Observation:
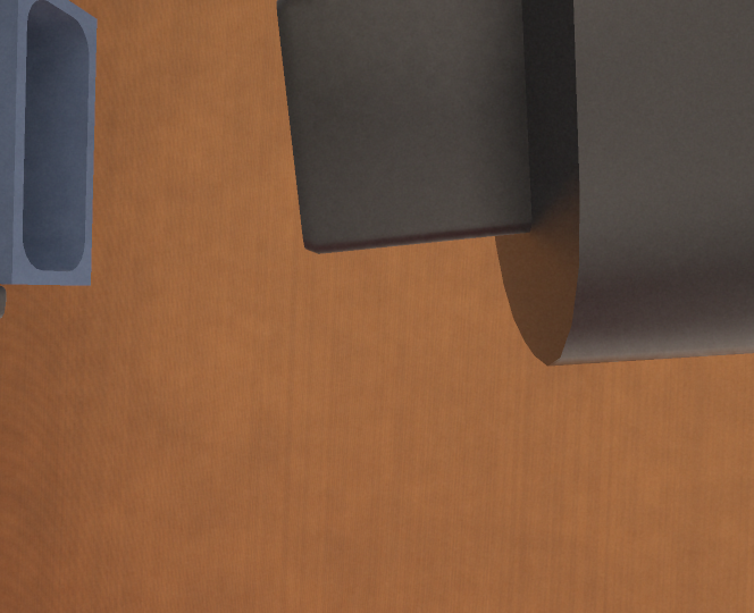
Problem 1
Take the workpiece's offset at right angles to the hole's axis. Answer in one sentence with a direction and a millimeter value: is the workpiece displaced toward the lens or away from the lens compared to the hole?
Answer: It is displaced 3.1 mm away from the lens.
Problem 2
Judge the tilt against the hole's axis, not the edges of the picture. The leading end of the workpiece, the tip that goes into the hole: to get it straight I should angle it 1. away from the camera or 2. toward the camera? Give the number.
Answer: 1
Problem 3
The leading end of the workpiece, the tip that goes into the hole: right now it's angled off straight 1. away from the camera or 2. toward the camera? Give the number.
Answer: 2
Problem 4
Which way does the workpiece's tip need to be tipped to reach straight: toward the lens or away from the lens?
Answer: Away from the lens, by 10°.
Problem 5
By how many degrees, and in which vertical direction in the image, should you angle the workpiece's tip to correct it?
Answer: 5° up
